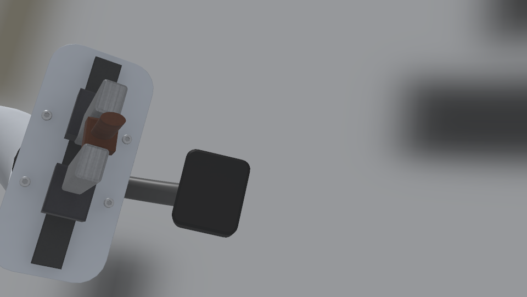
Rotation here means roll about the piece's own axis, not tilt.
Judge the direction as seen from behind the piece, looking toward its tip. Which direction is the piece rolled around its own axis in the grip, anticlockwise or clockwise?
Clockwise

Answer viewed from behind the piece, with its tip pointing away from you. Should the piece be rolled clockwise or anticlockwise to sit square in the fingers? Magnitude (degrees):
7.7° anticlockwise
